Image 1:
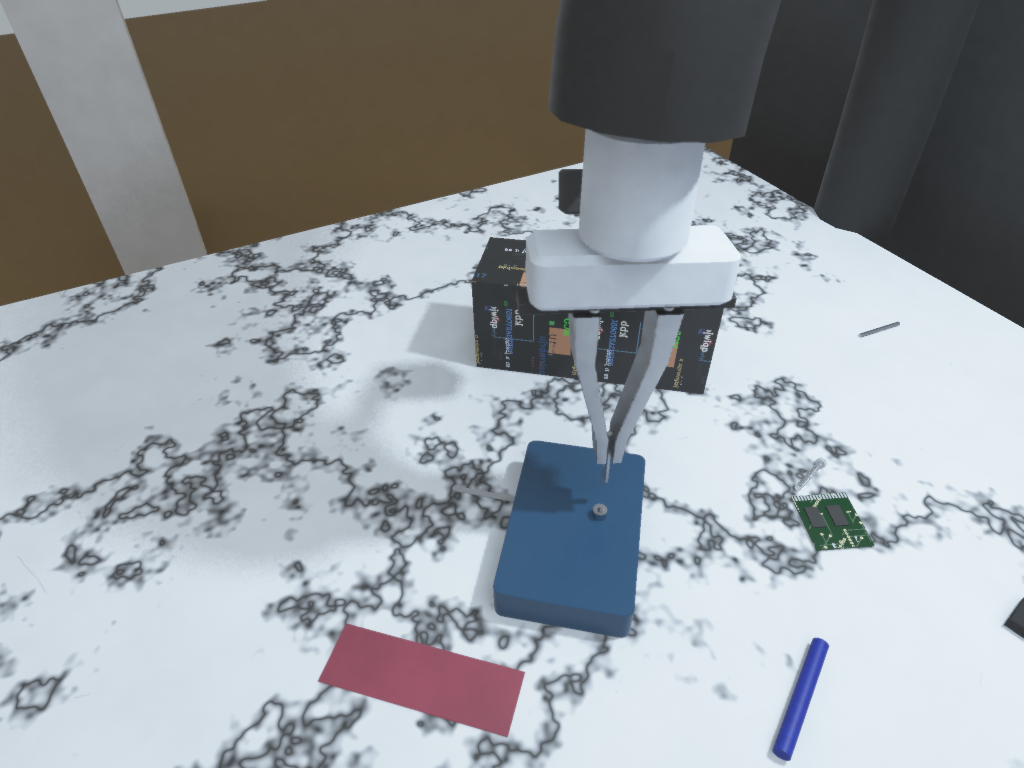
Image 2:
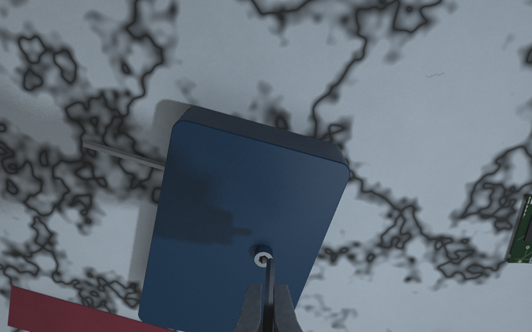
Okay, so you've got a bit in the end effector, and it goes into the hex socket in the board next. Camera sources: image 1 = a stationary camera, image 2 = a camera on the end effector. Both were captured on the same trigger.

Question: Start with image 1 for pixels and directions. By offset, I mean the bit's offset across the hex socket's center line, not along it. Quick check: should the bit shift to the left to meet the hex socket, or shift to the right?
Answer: It should shift to the left.
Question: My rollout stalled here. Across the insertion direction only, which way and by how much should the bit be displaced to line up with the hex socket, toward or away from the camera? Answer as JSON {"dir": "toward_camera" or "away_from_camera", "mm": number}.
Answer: {"dir": "toward_camera", "mm": 10}
